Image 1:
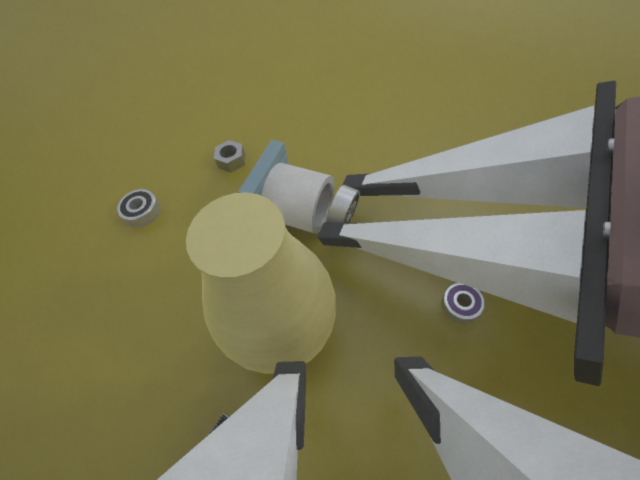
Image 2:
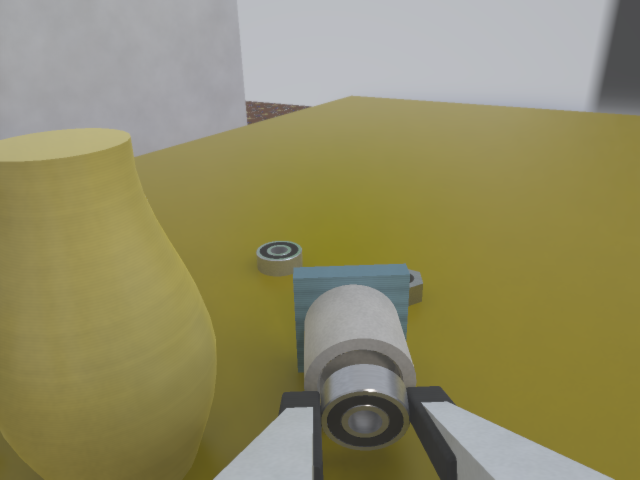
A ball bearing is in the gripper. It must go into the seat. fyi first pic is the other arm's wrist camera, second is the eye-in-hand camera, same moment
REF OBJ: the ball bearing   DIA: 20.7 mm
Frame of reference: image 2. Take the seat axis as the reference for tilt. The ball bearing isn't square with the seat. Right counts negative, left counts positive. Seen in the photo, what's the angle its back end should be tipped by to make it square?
-5°

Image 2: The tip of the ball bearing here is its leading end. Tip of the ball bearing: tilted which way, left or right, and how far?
5° to the right

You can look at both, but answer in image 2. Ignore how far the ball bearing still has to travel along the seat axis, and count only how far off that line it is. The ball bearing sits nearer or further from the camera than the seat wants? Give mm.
Nearer, 2.4 mm.

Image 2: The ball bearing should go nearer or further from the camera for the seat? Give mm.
Further, 2.4 mm.

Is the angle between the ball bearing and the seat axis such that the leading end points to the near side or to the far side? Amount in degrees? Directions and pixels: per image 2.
5° to the near side

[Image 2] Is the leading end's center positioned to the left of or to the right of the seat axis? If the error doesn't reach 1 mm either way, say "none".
none

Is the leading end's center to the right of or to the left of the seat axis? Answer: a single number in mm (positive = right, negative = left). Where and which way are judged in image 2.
0.5
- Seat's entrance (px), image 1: (323, 205)
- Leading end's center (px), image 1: (336, 205)
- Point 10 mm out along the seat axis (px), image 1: (343, 210)
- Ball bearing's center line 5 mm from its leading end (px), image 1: (345, 209)
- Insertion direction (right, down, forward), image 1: [-0.92, -0.29, 0.27]
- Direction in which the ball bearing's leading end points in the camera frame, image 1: [-0.90, -0.39, 0.21]
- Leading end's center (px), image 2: (363, 395)
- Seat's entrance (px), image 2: (360, 384)
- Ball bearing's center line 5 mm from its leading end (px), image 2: (364, 411)
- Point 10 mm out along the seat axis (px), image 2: (364, 413)
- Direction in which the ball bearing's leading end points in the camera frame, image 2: [0.03, -0.50, 0.87]
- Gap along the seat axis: 6.6 mm
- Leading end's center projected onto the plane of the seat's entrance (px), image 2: (361, 377)
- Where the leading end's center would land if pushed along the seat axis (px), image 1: (323, 201)

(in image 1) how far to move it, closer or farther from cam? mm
farther, 2.0 mm

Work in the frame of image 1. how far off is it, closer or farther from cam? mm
closer, 2.0 mm
